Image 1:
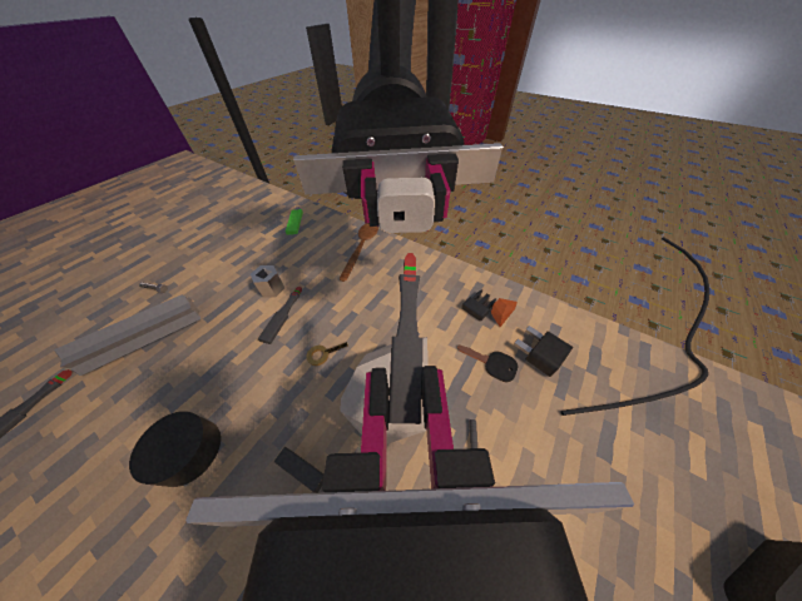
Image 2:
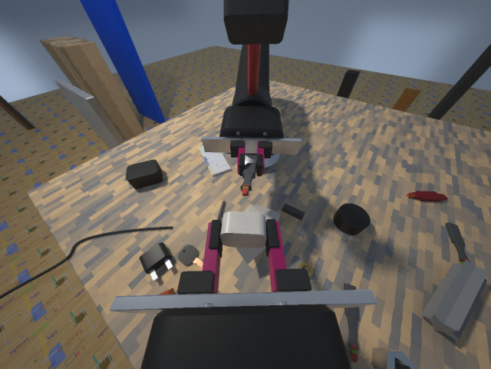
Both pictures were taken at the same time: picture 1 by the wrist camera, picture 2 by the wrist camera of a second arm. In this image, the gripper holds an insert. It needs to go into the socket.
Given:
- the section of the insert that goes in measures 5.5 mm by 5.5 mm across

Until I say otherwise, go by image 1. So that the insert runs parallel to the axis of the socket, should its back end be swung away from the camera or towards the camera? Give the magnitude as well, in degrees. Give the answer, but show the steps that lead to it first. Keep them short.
If it were straight, the insert would be seen about 42° from end-on
It's seen about 65° from end-on
Its back end leans 65 - 42 = 23° away from the camera, so its tip points towards the camera
So: towards, 23°
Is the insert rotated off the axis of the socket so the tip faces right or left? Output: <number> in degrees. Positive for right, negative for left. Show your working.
Tip at (410, 253)
50 mm back along its center line: (406, 357)
If it were straight, that would be at (414, 343)
The difference has a component of 8.1 px left
At about 2.42 px/mm, that's 8.1 / 2.42 = 3.3 mm
Its back end leans asin(3.3 / 50) = 4° that way, so its tip points right
So: 4
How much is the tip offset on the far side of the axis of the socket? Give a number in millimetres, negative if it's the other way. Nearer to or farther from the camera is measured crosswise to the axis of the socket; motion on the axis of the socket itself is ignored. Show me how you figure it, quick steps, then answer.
Image 1: tip at (410, 253), socket at (399, 216)
Image 2: tip at (244, 194), socket at (249, 220)
Let g be the gap along the axis, d the offset away from image 1's camera, and s the offset to the right in image 1
s ≈ 5.1 mm
In image 1 it looks 17.8 mm out along the axis: 0.57 g + 0.82 d - 0.02 s = 17.8
In image 2 it looks 21.6 mm out along the axis: 0.88 g - 0.47 d + 0.01 s = 21.6
Solving: g = 26.4 mm, d = 3.5 mm
So: 3.5
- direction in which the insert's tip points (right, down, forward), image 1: [0.04, -0.97, 0.25]
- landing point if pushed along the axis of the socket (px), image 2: (242, 222)
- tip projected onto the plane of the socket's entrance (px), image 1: (408, 221)
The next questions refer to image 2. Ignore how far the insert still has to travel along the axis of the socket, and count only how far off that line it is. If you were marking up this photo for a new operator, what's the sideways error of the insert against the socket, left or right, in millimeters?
Left, 5.0 mm
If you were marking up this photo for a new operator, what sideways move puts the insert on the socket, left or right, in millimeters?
Right, 5.0 mm
